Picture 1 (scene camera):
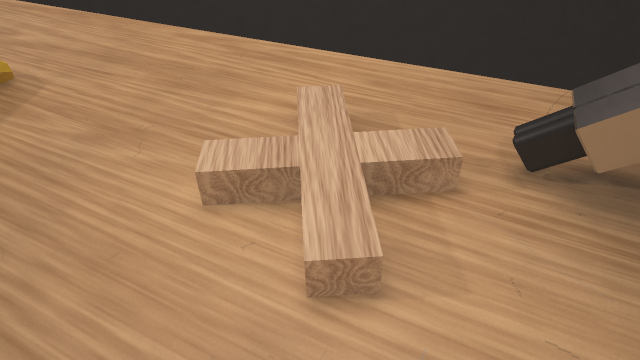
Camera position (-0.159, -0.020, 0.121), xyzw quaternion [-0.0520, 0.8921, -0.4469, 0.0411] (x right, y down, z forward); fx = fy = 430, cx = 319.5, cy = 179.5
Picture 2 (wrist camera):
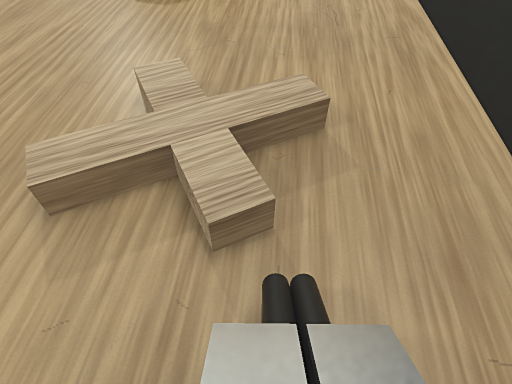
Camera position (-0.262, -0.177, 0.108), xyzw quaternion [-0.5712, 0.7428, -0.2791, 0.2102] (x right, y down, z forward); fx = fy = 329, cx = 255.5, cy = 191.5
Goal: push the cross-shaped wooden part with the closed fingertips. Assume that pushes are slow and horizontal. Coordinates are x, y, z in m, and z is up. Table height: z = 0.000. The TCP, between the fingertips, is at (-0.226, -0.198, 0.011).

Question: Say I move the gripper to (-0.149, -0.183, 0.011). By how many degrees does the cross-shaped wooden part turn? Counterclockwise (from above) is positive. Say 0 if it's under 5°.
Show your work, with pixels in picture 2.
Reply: The push goes from (288, 301) to (201, 145).
In picture 2, it goes mostly up.
The center of mass is at (192, 135).
The push's line passes through the center of mass.
Pushing up, through the center of mass, slides it with almost no turn.
Answer: 0

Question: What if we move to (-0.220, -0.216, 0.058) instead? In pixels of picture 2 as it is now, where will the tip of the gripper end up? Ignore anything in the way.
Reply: (376, 166)

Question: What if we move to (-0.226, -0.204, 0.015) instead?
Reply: (308, 291)

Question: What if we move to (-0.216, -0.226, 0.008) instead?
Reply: (357, 257)

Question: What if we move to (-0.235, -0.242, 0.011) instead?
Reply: (433, 294)
